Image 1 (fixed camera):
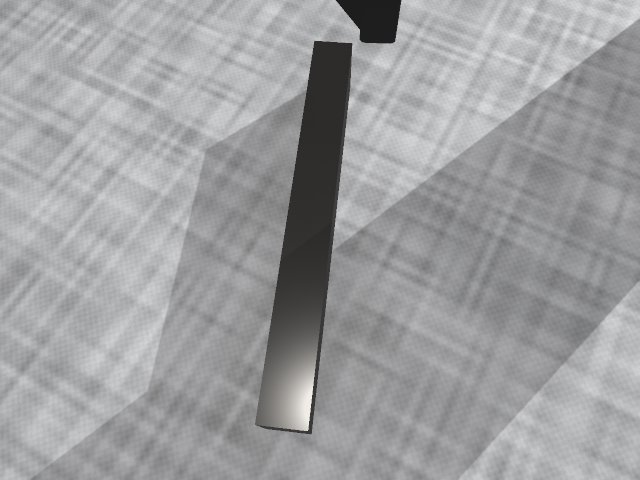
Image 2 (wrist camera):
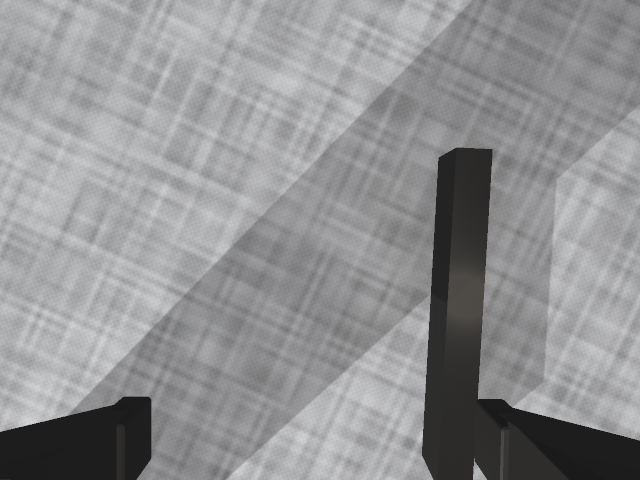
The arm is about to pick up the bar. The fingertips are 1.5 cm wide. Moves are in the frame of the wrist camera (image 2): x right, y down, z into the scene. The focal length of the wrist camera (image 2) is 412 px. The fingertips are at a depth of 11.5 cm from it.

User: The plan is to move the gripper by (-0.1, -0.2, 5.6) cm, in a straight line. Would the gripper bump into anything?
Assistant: No.

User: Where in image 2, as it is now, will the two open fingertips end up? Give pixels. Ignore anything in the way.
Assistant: (206, 362) and (422, 364)
